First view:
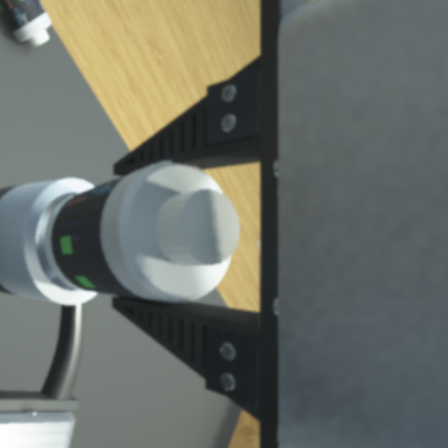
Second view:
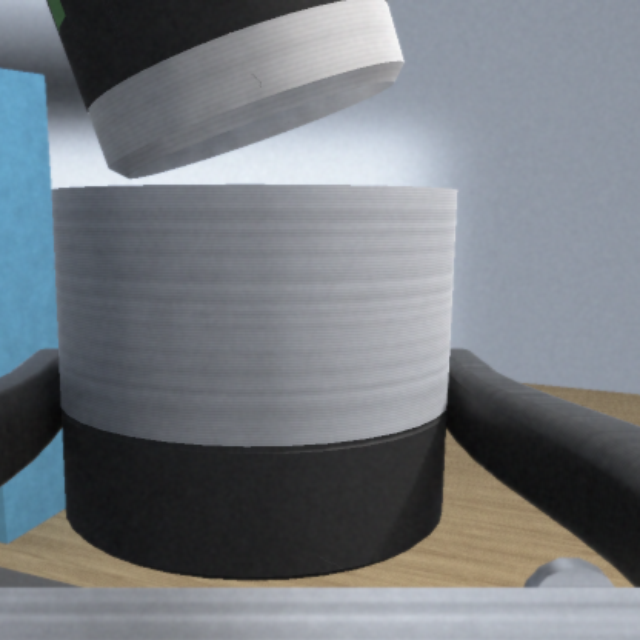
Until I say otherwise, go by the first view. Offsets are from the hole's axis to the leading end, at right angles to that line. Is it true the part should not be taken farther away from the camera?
Yes
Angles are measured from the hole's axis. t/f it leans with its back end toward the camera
true
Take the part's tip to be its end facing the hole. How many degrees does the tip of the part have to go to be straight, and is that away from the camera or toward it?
19°, toward the camera
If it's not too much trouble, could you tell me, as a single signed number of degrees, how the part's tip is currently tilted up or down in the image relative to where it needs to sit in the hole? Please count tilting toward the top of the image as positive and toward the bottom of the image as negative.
-4°
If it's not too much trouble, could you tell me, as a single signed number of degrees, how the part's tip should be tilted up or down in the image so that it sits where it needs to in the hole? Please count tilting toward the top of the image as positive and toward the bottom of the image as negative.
+4°
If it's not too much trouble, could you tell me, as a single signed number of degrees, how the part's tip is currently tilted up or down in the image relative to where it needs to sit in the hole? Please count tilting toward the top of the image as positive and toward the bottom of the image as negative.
-4°
